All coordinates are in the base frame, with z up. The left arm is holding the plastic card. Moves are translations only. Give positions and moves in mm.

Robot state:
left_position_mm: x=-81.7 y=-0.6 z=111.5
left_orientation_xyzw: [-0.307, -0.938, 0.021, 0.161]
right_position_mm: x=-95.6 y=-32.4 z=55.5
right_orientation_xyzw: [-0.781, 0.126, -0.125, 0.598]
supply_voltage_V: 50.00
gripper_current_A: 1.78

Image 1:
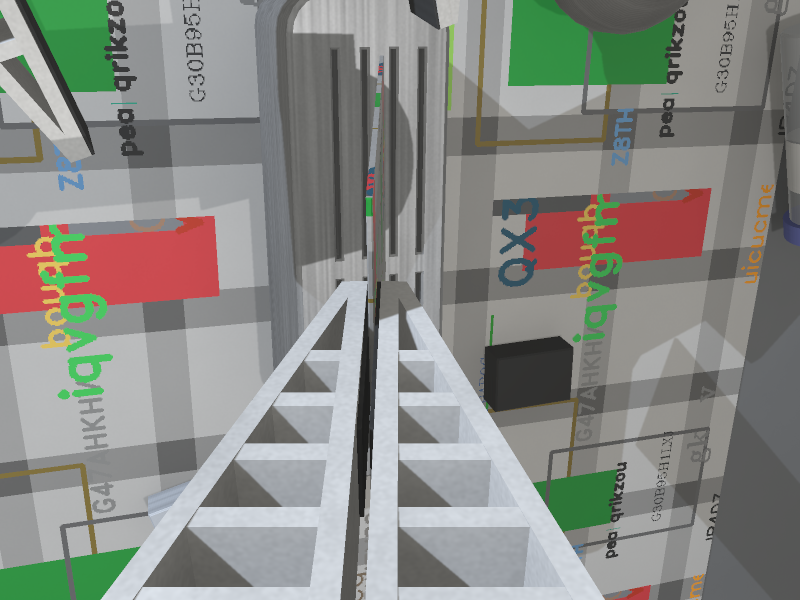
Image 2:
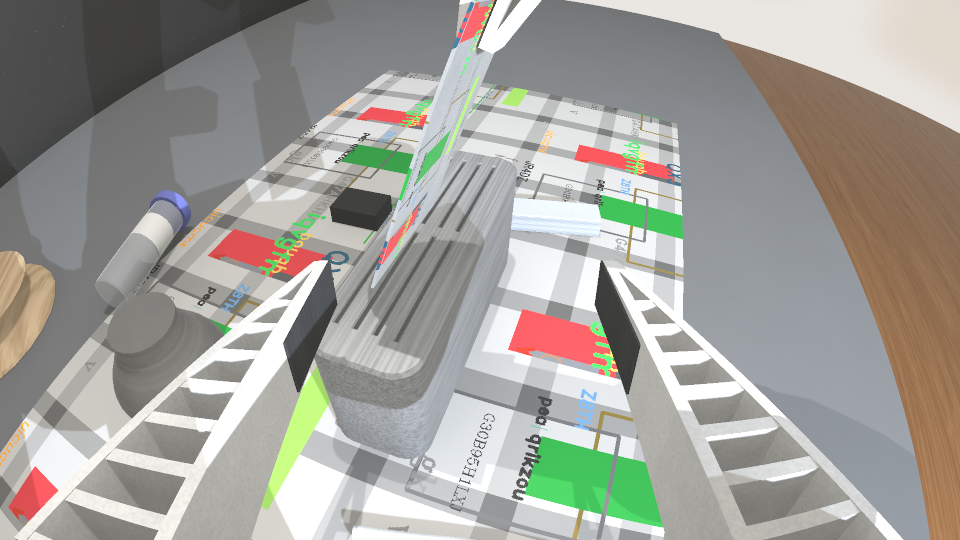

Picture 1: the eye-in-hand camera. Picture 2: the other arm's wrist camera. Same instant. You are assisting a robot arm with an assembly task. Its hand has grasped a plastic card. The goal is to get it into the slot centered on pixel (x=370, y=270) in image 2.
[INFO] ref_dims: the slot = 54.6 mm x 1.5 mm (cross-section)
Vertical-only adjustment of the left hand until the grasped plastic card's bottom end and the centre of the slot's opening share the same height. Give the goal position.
x=-81.7 y=-0.6 z=92.9
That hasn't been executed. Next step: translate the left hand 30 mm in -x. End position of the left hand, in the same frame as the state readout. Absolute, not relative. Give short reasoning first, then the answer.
Now at x=-81.7 y=-0.6 z=111.5
Move by x=-30.0 y=0.0 z=0.0
x: -81.7 - 30.0 = -111.7
y: -0.6 + 0.0 = -0.6
z: 111.5 + 0.0 = 111.5
Answer: x=-111.7 y=-0.6 z=111.5
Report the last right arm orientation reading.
[-0.781, 0.126, -0.125, 0.598]
